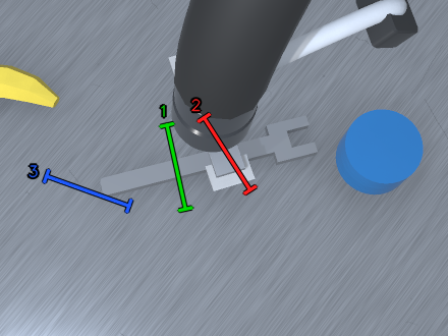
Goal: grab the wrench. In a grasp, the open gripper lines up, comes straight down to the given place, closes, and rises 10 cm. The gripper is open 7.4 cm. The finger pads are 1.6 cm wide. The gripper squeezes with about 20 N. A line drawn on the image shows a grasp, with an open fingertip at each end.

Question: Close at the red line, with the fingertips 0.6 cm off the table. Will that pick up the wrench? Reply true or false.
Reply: true
